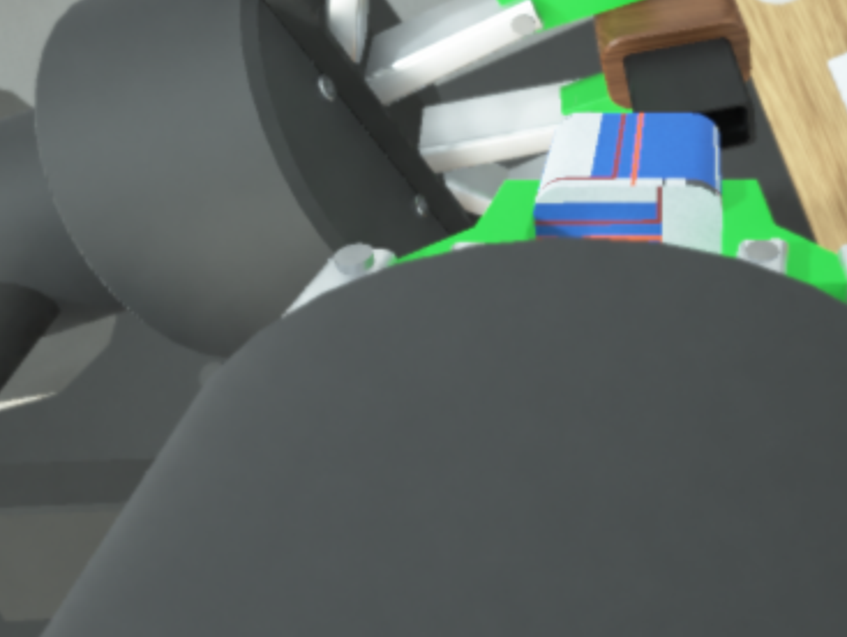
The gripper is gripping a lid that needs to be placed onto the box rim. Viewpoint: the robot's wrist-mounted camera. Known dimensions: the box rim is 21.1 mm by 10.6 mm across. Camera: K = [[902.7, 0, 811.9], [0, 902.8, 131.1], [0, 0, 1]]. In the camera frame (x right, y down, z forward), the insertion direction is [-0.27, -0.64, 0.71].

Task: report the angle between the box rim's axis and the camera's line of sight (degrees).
42

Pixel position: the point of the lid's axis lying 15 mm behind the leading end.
(633, 204)

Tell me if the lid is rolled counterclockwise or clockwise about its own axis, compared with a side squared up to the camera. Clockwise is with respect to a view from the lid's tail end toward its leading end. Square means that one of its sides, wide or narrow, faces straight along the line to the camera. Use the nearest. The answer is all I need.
Counterclockwise

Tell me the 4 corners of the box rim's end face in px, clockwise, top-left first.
(635, 123), (753, 100), (756, 143), (643, 166)

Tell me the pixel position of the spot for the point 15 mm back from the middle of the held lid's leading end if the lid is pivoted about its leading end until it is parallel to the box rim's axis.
(650, 217)

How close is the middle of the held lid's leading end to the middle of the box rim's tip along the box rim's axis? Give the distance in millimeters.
5 mm

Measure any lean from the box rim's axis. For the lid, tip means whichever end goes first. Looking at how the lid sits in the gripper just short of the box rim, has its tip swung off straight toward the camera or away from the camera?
Its tip has swung 13° away from the camera.

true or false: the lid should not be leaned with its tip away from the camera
true

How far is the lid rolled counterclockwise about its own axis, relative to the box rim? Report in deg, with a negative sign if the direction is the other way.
-7

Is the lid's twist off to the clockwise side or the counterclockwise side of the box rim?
clockwise

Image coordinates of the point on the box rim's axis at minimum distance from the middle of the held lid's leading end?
(702, 150)

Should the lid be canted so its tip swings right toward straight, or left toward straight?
Left

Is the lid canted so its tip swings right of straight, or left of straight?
Right

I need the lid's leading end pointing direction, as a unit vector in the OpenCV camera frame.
[-0.11, -0.49, 0.87]

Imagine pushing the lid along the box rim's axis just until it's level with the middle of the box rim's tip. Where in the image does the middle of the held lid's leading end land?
(635, 138)

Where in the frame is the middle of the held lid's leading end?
(638, 155)

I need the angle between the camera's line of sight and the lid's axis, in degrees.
31

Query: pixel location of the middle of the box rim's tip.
(698, 133)

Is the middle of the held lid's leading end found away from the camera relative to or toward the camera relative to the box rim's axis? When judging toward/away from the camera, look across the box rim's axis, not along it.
Toward

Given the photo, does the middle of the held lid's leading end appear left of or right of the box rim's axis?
Left

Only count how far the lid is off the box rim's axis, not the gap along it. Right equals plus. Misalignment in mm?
-11 mm

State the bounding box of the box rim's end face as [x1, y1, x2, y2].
[635, 100, 756, 166]

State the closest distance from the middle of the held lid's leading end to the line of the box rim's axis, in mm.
11
